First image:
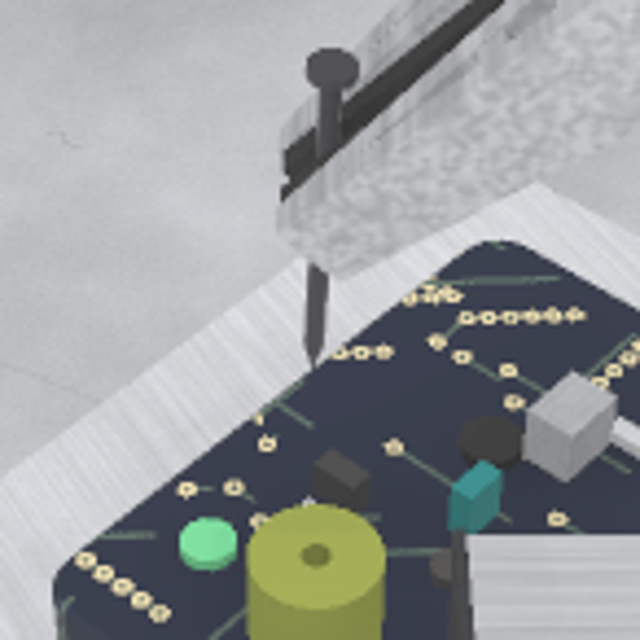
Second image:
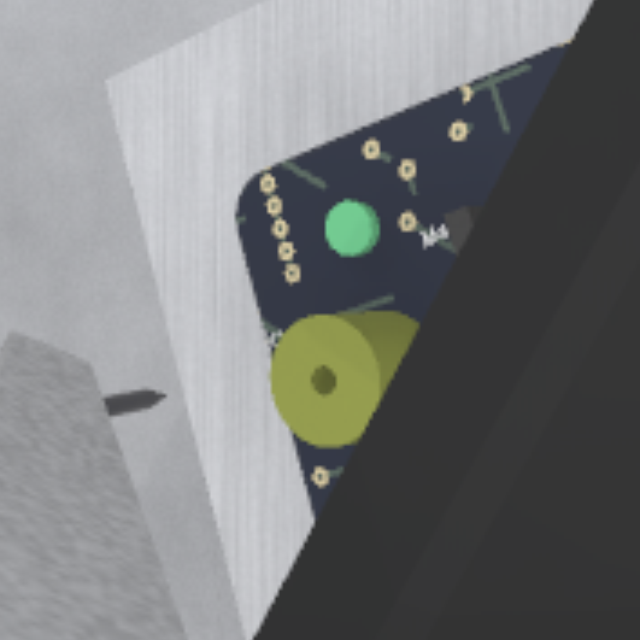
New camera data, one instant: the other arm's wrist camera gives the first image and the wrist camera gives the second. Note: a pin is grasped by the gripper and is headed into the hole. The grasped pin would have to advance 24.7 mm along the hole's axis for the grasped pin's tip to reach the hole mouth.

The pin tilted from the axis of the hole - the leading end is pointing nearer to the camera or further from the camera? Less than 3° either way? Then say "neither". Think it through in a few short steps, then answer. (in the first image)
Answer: Leading end at (312, 366)
30 mm back along its center line: (331, 89)
If it were straight, that would be at (315, 82)
The difference has a component of 6.1 px nearer to the camera
At about 8.09 px/mm, that's 6.1 / 8.09 = 0.8 mm
Its back end leans asin(0.8 / 30) = 2° that way, so its leading end points further from the camera
Answer: neither
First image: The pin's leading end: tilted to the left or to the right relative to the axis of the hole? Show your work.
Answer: Leading end at (312, 366)
30 mm back along its center line: (331, 89)
If it were straight, that would be at (315, 82)
The difference has a component of 16.0 px to the right
At about 13.2 px/mm, that's 16.0 / 13.2 = 1.2 mm
Its back end leans asin(1.2 / 30) = 2° that way, so its leading end points to the left
Answer: left
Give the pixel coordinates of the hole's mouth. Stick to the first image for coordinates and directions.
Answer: (316, 555)
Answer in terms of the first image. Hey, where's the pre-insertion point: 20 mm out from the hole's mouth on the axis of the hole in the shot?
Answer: (318, 404)
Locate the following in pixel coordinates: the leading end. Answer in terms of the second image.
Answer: (165, 395)
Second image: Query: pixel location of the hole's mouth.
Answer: (323, 380)
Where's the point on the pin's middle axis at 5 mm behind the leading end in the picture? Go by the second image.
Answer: (130, 402)
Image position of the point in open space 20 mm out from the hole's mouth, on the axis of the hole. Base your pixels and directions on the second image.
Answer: (201, 395)
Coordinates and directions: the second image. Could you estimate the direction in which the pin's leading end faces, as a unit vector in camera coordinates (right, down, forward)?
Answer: [0.63, 0.02, 0.78]
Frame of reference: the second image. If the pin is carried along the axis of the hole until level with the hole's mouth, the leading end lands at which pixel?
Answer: (320, 377)
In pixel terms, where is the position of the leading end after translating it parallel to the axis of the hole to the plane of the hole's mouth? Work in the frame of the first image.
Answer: (310, 555)
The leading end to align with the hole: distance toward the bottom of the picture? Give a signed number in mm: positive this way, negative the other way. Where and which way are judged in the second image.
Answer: 0.4
